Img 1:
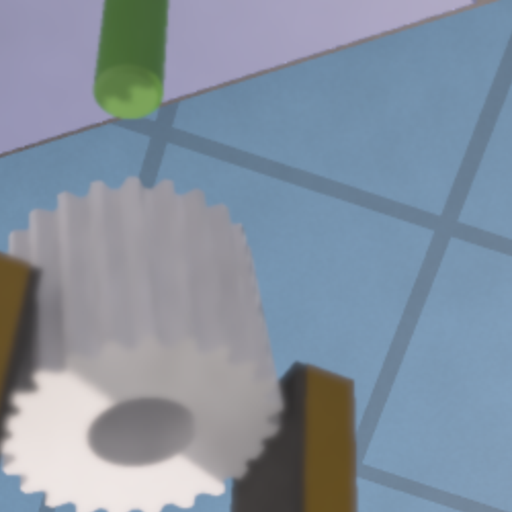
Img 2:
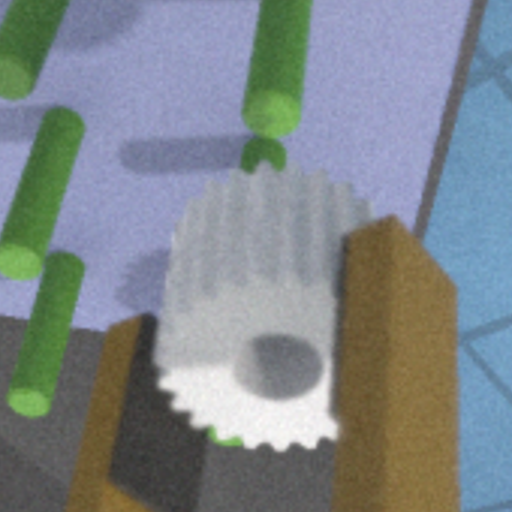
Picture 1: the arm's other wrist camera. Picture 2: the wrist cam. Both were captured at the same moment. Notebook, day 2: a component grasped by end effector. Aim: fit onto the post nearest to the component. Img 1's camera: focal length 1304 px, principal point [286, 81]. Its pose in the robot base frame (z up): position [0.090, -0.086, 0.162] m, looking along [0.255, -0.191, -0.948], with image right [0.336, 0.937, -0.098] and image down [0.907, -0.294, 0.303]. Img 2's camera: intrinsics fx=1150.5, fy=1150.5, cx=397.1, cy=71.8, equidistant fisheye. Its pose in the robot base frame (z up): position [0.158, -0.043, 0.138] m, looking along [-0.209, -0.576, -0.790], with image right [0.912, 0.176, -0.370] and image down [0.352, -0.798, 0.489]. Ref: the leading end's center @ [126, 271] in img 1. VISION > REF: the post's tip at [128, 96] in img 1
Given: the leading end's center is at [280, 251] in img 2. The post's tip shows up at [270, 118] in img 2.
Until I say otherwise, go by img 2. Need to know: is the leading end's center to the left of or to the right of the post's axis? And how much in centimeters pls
right, 0.28 cm

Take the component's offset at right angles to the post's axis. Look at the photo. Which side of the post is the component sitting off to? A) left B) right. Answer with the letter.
B

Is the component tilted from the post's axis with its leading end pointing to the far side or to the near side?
far side

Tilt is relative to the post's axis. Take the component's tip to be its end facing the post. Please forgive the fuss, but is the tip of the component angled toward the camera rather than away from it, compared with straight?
No

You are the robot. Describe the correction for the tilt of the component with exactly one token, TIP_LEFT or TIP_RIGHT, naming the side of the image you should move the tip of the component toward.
TIP_RIGHT

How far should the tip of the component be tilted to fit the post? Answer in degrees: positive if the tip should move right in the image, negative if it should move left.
+2°

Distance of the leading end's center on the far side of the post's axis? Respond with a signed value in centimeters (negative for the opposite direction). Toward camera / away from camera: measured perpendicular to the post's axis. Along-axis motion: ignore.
0.02

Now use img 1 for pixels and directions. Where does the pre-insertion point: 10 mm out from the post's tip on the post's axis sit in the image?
[121, 164]

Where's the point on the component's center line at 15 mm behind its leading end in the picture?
[139, 410]

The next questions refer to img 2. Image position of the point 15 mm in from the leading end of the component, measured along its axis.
[277, 352]

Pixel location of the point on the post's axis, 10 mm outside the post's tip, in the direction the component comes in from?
[263, 175]

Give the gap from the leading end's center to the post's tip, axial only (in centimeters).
2.10 cm

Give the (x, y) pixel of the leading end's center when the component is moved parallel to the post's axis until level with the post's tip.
[294, 122]

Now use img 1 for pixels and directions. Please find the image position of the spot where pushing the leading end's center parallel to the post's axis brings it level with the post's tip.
[138, 116]

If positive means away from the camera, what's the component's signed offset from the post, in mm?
+2.5 mm
